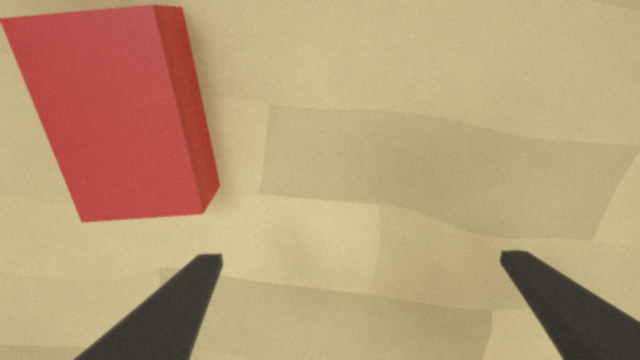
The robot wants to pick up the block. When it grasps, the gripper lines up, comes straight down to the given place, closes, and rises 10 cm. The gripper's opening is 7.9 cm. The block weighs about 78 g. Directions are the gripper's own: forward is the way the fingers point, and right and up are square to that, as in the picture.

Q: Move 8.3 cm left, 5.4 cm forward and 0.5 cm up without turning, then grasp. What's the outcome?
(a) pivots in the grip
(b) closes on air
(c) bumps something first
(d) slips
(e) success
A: e

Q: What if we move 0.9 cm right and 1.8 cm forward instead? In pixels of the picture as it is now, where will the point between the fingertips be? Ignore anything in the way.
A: (383, 224)

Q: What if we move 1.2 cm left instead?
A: (319, 257)

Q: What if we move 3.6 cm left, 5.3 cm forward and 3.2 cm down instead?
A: (268, 245)
